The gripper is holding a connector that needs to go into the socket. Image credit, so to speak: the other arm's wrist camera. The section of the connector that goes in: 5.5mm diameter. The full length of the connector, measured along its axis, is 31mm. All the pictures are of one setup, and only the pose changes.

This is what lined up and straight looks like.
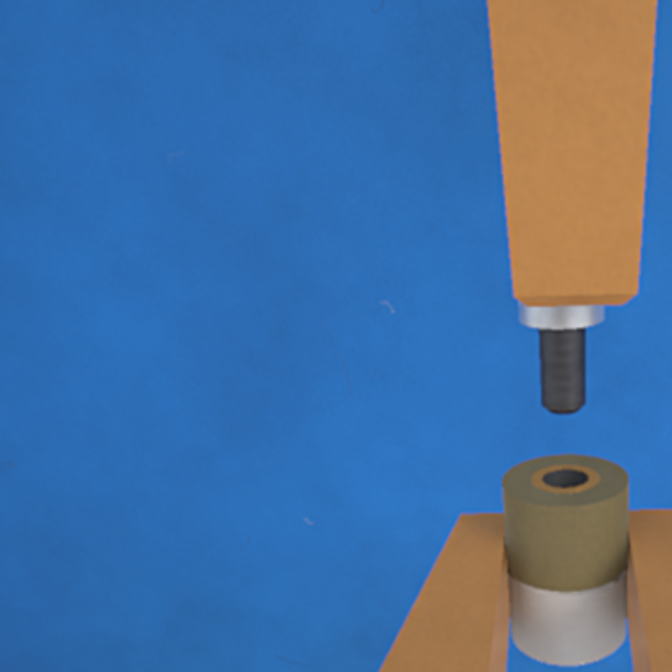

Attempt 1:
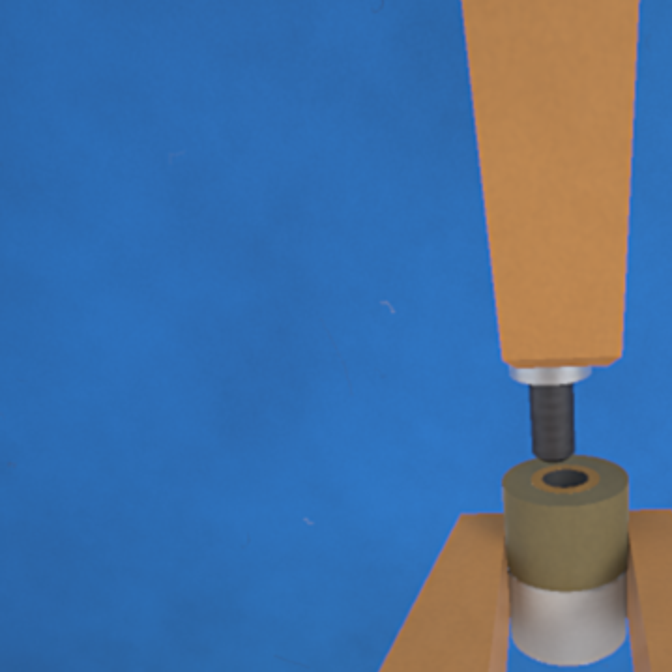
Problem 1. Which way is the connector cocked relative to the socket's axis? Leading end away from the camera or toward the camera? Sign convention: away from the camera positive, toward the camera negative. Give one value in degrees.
0.6
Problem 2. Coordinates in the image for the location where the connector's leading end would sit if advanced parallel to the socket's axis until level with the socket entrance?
x=554, y=478

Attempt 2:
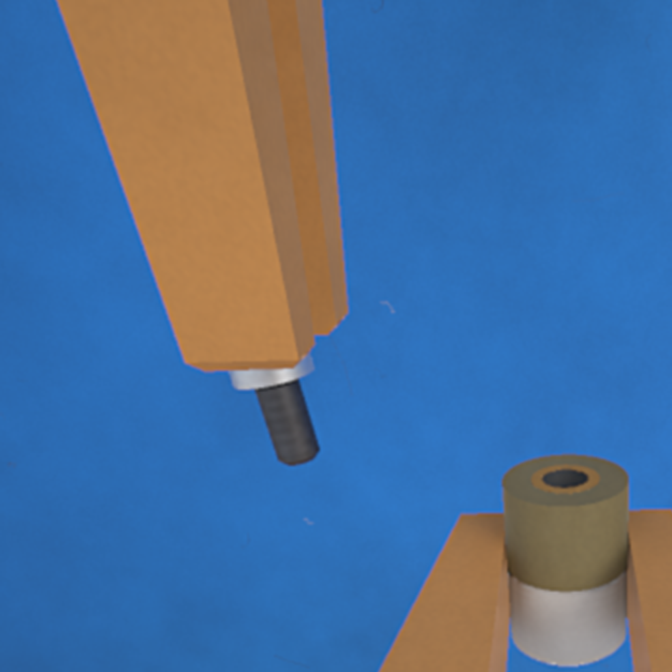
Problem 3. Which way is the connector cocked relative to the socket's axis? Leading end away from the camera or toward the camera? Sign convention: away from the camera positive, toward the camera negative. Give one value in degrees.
-4.3
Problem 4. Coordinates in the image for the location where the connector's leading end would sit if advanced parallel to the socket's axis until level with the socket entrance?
x=304, y=479
